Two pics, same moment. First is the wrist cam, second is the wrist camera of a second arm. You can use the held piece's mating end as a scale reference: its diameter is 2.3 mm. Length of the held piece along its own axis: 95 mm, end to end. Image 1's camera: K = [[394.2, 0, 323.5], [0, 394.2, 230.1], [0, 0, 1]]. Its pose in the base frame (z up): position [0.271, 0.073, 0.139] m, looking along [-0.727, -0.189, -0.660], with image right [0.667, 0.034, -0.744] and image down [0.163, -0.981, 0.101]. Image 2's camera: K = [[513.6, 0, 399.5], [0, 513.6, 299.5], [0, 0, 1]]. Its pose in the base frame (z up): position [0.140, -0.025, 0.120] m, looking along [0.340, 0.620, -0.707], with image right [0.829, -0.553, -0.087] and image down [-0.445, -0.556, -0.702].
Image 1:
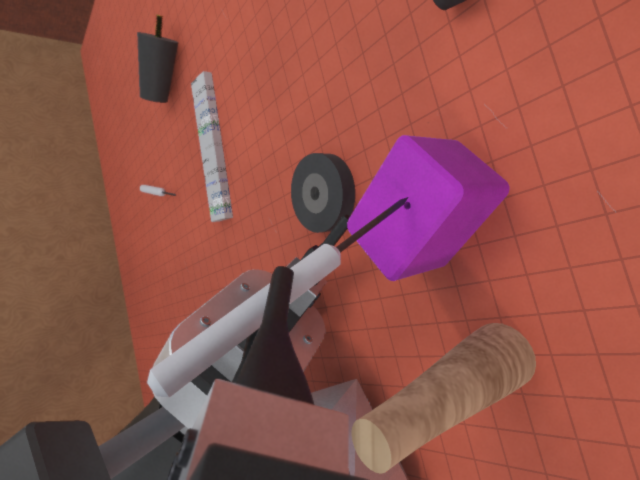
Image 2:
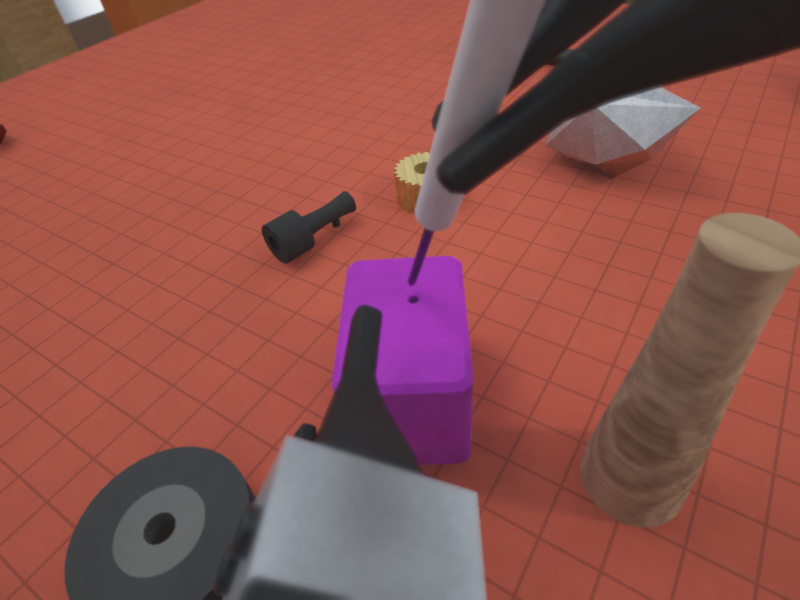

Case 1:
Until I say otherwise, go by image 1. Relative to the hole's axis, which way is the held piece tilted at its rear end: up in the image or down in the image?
Down

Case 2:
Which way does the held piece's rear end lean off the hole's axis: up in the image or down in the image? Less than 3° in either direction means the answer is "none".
Down

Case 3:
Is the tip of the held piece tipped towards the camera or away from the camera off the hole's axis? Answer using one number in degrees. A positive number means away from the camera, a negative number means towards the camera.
-9

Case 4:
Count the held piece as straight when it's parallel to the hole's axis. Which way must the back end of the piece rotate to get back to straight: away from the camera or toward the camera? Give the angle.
Toward the camera, 9°

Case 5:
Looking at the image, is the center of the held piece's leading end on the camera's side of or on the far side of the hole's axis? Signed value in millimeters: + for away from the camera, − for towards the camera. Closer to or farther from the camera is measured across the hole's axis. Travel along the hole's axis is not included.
-1.9

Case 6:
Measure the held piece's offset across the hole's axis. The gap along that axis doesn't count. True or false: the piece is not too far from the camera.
True
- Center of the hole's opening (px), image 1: [406, 205]
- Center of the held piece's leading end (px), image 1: [408, 197]
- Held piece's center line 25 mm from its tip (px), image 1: [358, 234]
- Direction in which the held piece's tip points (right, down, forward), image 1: [0.72, -0.51, 0.47]
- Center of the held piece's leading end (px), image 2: [410, 285]
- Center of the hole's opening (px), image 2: [413, 298]
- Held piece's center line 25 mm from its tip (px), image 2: [425, 241]
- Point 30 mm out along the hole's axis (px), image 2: [404, 202]
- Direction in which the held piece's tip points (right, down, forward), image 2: [-0.11, 0.36, 0.93]
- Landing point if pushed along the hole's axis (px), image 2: [410, 290]
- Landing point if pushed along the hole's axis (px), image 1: [410, 197]

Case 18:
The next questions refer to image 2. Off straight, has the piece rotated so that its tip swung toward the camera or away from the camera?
Away from the camera
